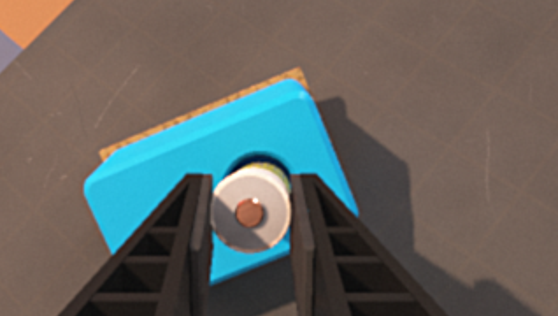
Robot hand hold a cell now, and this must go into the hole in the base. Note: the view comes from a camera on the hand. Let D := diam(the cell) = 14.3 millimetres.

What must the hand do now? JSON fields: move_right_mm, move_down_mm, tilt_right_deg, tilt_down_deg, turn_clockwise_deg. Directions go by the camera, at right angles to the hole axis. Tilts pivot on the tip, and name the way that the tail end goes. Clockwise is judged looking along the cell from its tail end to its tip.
{"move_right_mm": 0.0, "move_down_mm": 0.0, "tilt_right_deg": 3, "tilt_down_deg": 9, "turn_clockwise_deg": 0}
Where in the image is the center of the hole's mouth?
(260, 188)
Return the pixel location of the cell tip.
(260, 192)
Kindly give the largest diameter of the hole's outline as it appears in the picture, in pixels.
68 px
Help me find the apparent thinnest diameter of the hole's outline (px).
66 px
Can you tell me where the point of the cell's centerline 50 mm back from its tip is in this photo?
(249, 212)
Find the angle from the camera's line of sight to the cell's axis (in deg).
5°
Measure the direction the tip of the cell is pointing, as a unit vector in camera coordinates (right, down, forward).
[0.05, 0.01, 1.00]
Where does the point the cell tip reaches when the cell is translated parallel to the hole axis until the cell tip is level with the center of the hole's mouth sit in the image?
(260, 189)
